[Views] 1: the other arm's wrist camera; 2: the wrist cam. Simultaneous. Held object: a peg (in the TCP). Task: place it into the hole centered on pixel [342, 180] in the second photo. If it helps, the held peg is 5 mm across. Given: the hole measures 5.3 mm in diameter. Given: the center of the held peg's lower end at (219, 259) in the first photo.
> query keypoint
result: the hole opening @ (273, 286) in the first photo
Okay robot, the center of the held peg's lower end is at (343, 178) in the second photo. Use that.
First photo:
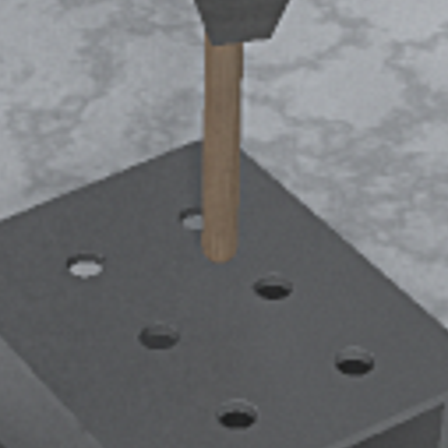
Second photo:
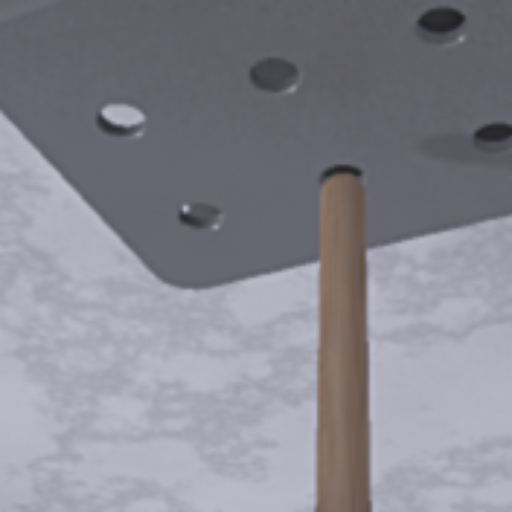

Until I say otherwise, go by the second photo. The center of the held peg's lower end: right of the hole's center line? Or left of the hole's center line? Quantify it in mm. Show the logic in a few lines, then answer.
Tip at (343, 178), hole at (342, 180)
Gap along the axis ≈ 6.2 mm
Pushed straight in, it lands at (343, 137)
Its miss has a component of 0.6 px right
Scale that way ≈ 8.44 px/mm
Offset = 0.6 / 8.44 = 0.1 mm
Answer: right, 0.1 mm
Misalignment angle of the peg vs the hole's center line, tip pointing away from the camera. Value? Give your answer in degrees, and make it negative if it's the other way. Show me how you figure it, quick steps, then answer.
If it were straight, the peg would be seen about 51° from end-on
It's seen about 51° from end-on
Its tail end leans 51 - 51 = 0°
Answer: 0
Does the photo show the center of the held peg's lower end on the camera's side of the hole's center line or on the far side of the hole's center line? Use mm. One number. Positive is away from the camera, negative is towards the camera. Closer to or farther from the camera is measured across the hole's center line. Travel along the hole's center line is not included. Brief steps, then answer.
The second photo: tip at (343, 178), hole at (342, 180)
The first photo: tip at (219, 259), hole at (273, 286)
Let g be the gap along the axis, d the offset away from the second photo's camera, and s the offset to the right in the second photo
s ≈ 0.1 mm
In the second photo it looks -0.2 mm out along the axis: 0.77 g + 0.63 d = -0.2
In the first photo it looks -7.6 mm across the axis (right is positive): 0.97 d - 0.24 s = -7.6
Solving: g = 6.1 mm, d = -7.8 mm
Answer: -7.8
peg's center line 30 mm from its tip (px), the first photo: (223, 80)
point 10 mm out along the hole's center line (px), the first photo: (275, 230)
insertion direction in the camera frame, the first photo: [0.06, 0.69, 0.72]
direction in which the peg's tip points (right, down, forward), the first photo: [0.06, 0.69, 0.72]
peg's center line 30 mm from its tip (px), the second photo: (343, 427)
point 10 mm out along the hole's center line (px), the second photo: (342, 247)
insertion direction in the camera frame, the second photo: [0.00, -0.71, 0.70]
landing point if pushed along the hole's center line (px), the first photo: (218, 293)
